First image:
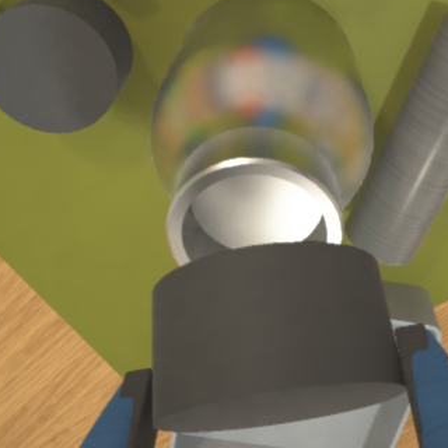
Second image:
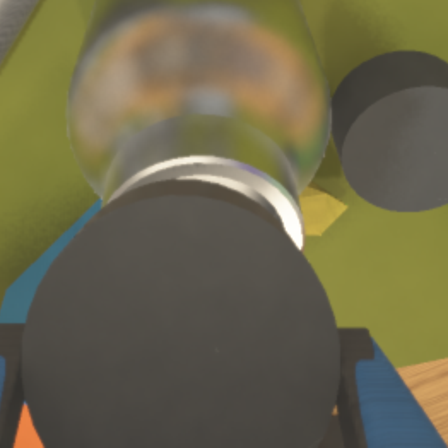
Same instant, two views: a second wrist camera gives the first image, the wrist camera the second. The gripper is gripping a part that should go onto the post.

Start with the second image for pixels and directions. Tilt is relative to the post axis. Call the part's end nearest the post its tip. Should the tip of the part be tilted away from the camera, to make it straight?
No
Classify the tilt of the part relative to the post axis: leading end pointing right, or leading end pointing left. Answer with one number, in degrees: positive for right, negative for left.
0.3
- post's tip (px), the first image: [254, 237]
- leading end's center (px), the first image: [266, 284]
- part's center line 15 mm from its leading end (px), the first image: [274, 349]
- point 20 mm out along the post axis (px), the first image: [251, 289]
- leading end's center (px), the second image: [183, 311]
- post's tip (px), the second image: [201, 245]
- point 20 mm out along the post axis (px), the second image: [202, 312]
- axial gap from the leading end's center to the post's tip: 19.5 mm
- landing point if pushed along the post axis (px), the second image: [184, 245]
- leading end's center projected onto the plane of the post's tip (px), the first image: [268, 233]
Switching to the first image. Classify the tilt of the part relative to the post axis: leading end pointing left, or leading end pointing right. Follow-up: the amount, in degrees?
9.2° left
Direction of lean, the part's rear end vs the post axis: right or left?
right
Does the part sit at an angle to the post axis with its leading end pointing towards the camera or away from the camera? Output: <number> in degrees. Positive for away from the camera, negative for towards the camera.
-30.0
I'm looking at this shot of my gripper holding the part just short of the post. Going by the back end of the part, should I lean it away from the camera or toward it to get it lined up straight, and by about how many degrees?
Toward the camera, 30.0°
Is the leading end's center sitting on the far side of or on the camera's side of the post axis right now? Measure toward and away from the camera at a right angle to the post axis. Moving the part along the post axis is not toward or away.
camera's side
